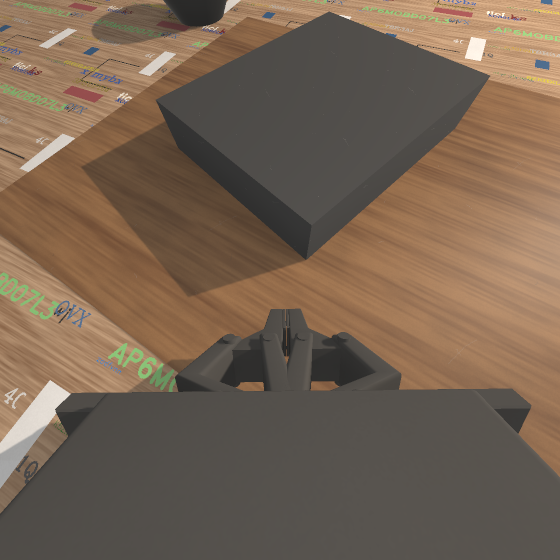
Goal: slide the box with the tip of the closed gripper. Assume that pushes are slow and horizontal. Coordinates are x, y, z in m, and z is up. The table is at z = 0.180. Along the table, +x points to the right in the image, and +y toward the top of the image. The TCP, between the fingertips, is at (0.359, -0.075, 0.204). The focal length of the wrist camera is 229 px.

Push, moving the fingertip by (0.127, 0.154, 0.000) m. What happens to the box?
It slides along with almost no turn.

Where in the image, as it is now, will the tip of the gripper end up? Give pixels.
(452, 119)
